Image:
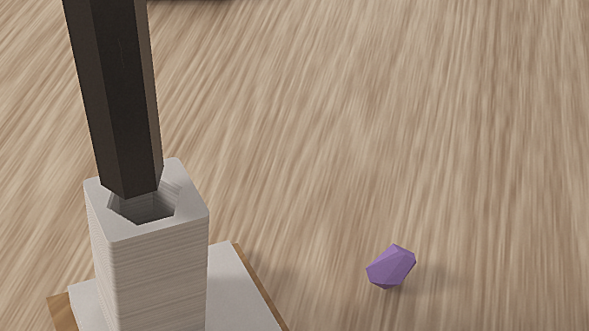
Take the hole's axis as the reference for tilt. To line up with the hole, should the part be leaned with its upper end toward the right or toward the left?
Its upper end should be leaned toward the right.
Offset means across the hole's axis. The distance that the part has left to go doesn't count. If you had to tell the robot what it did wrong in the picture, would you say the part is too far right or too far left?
I'd say it's too far left.
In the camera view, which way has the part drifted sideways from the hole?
To the left
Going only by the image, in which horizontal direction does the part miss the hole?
Leftward
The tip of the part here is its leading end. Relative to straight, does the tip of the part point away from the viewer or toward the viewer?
away
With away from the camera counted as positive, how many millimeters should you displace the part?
1.0 mm
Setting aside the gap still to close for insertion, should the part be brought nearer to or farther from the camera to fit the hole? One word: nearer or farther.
farther
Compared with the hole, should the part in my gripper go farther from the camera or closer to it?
It should go farther from the camera.
